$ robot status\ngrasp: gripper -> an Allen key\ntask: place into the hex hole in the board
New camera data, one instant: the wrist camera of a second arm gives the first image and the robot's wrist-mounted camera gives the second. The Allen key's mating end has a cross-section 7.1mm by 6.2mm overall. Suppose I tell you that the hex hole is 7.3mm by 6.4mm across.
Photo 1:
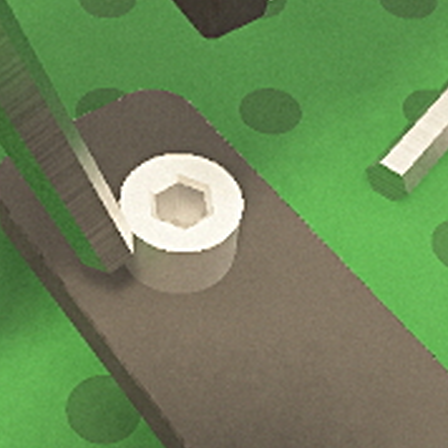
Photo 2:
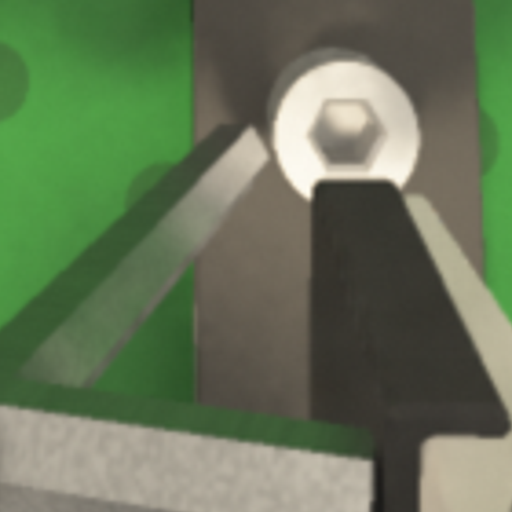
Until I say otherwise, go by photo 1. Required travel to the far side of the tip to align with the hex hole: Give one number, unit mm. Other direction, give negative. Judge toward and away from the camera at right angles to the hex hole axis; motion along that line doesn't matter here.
8
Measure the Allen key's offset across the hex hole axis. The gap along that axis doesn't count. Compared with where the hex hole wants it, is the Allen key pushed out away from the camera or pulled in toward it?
Pulled in
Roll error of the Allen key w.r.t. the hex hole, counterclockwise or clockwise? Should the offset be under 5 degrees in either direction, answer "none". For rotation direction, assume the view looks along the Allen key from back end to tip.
none
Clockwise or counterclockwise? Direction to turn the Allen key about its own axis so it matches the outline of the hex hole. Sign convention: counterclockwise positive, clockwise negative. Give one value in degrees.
1
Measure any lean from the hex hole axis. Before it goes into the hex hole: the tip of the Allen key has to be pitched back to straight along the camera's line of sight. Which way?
Toward the lens
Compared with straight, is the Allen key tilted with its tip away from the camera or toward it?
It's tilted with its tip away from the camera.
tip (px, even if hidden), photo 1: [108, 248]
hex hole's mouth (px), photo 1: [181, 201]
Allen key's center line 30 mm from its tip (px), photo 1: [32, 124]
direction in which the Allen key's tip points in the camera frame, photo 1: [0.24, 0.41, 0.88]
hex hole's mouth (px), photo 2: [347, 135]
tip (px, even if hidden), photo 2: [236, 153]
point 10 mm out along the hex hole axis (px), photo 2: [362, 158]
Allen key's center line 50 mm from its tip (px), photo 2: [72, 331]
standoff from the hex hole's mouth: 1 mm
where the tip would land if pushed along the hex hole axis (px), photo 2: [236, 151]
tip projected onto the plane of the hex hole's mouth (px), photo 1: [108, 253]
